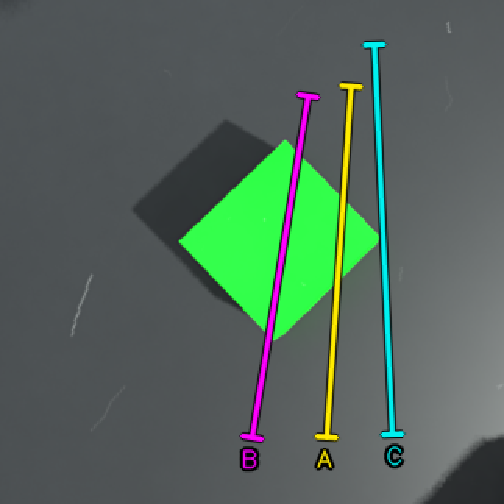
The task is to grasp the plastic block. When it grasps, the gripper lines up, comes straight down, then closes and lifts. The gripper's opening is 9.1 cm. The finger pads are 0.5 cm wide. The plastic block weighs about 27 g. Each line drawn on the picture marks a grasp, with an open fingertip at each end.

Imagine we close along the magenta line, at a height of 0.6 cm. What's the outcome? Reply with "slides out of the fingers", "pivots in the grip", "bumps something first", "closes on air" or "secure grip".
secure grip
